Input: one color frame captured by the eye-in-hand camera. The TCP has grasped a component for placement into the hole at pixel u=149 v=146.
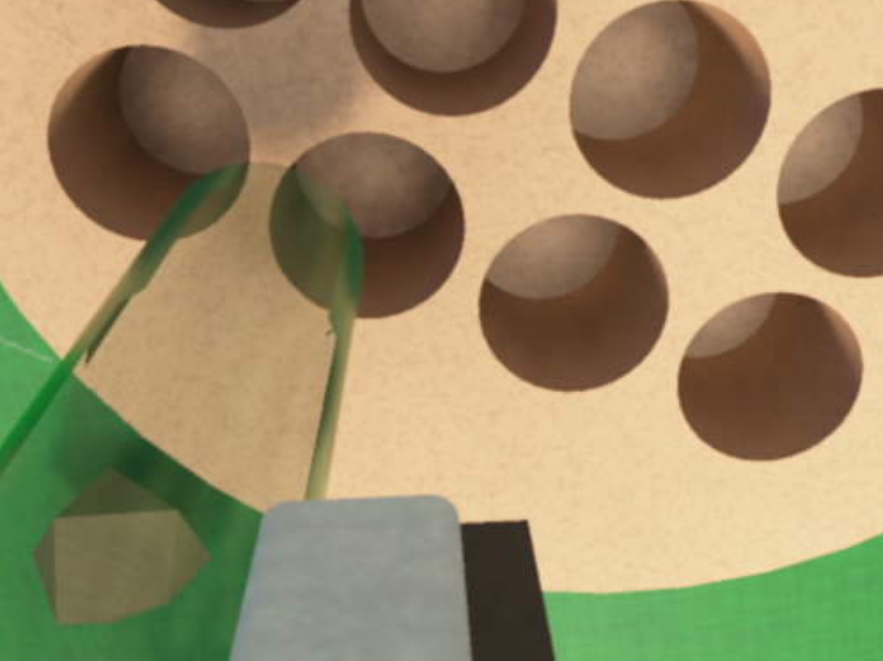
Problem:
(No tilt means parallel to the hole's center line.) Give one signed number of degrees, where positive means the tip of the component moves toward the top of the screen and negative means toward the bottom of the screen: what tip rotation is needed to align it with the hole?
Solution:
-2.5
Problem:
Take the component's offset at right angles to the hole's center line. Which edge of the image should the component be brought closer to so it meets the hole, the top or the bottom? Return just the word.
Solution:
top
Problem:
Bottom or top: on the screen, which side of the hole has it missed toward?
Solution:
bottom
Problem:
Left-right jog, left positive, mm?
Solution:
17.2 mm
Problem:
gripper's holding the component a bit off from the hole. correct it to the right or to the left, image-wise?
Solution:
to the left
